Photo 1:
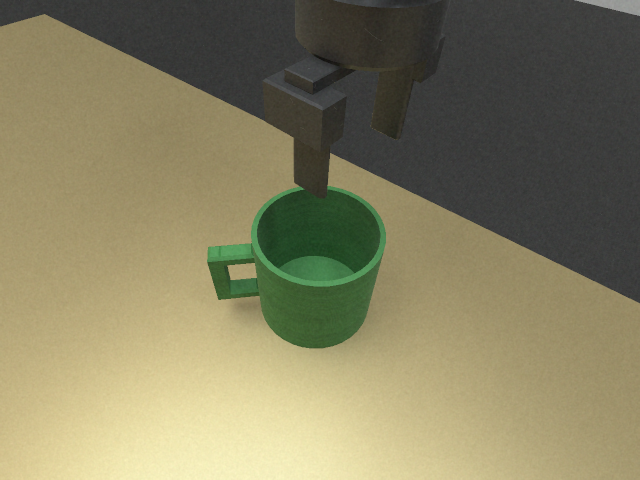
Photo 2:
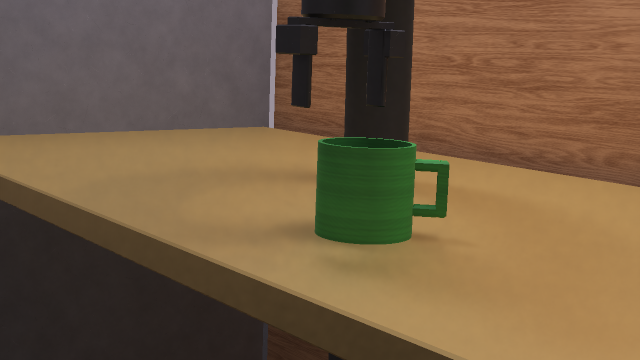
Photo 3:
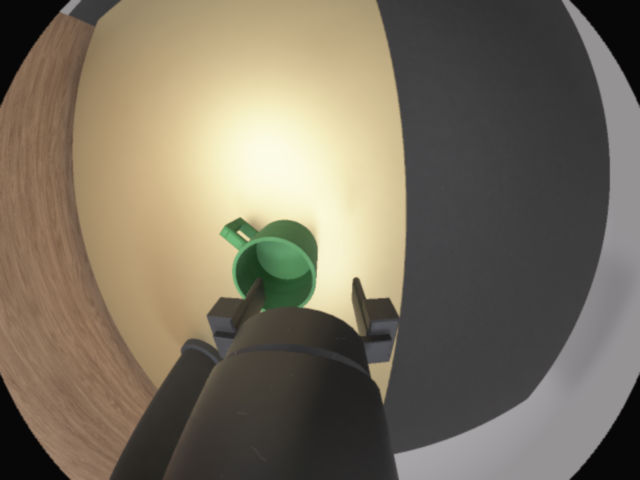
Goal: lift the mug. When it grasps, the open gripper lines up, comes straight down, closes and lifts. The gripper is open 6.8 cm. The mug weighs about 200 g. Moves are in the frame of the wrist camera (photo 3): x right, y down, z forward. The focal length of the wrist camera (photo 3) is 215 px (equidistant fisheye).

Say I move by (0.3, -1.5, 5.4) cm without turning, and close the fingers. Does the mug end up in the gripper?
Yes
